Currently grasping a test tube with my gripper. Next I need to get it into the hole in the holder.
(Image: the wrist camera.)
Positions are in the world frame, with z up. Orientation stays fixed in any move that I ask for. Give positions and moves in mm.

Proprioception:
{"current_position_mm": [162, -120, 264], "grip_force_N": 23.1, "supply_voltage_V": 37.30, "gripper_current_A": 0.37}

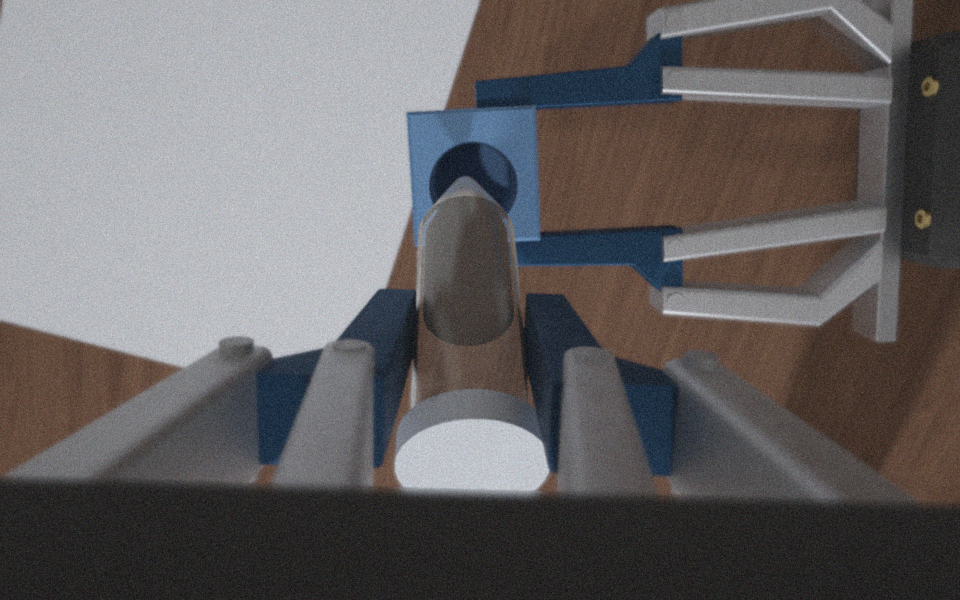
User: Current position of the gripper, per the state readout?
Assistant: [162, -120, 264]
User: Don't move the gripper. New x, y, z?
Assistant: [162, -120, 264]
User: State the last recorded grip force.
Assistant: 23.1 N
